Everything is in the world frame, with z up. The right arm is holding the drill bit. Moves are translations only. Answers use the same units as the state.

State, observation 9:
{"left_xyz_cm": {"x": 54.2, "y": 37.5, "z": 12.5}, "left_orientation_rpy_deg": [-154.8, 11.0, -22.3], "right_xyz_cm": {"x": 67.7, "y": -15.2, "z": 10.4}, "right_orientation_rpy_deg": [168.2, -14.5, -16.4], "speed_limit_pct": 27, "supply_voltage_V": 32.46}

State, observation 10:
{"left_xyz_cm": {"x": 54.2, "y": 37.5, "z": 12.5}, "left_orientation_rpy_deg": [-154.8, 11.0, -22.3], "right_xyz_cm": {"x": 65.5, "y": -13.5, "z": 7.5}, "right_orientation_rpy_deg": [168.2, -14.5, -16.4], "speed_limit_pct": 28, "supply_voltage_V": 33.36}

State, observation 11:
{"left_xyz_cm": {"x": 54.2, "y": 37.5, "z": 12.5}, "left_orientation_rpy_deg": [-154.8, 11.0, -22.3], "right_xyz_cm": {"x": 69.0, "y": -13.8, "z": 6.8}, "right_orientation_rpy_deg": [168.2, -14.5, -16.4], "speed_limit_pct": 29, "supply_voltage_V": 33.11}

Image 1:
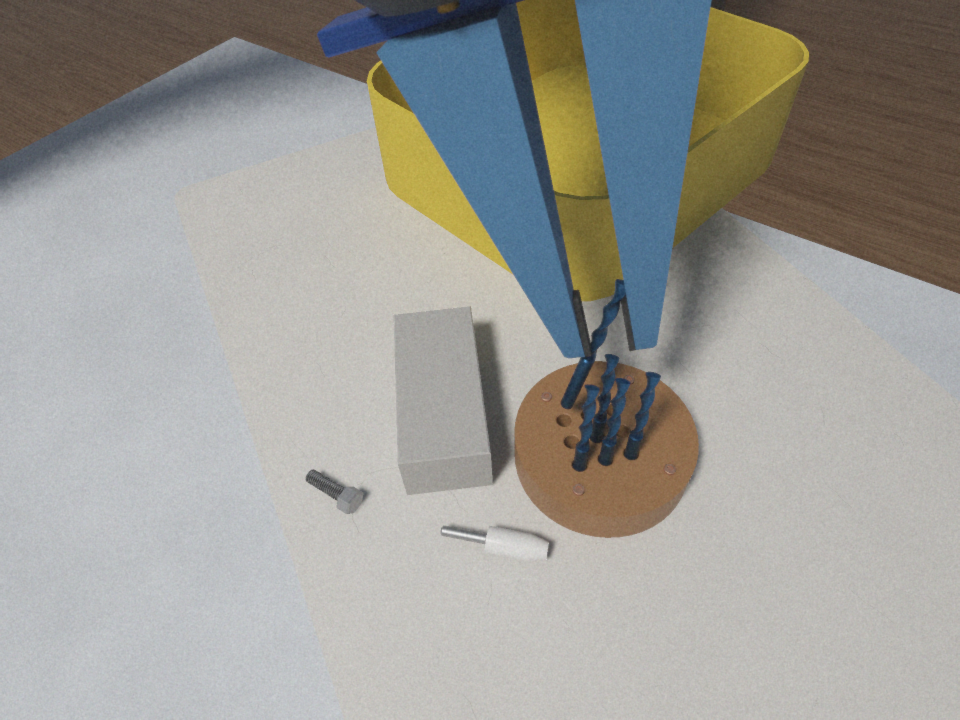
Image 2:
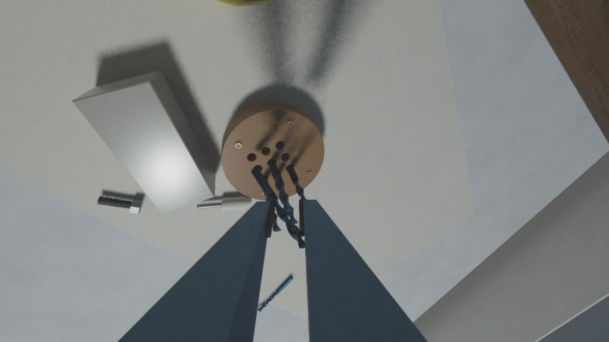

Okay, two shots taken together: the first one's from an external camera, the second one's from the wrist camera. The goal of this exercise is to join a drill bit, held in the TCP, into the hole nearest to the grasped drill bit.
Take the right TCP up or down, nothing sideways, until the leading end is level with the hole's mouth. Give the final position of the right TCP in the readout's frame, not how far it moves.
{"x": 69.0, "y": -13.8, "z": 5.4}

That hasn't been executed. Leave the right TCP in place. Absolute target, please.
{"x": 69.0, "y": -13.8, "z": 6.8}

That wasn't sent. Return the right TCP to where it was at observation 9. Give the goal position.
{"x": 67.7, "y": -15.2, "z": 10.4}
